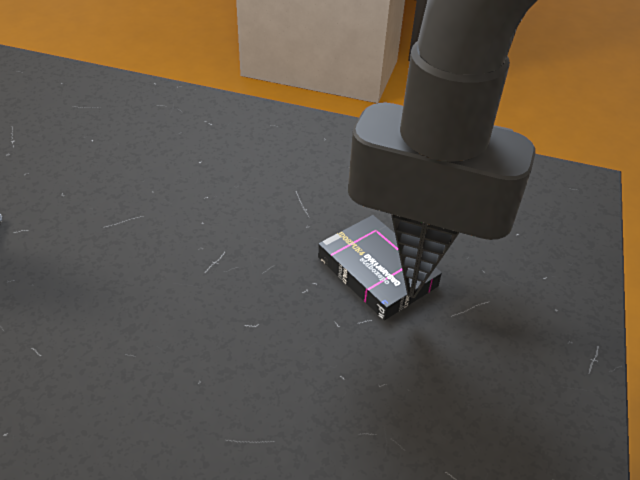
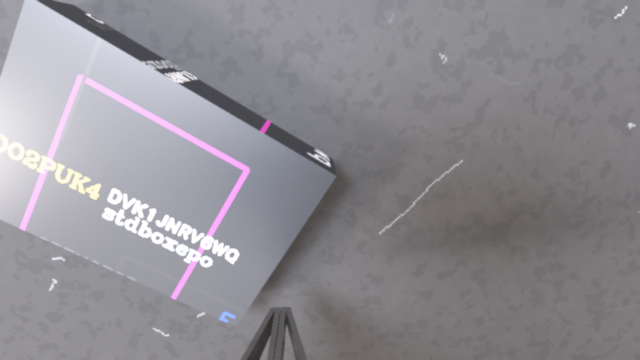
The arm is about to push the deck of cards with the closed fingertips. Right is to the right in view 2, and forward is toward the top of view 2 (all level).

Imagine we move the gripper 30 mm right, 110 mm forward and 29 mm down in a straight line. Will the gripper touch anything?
Yes.
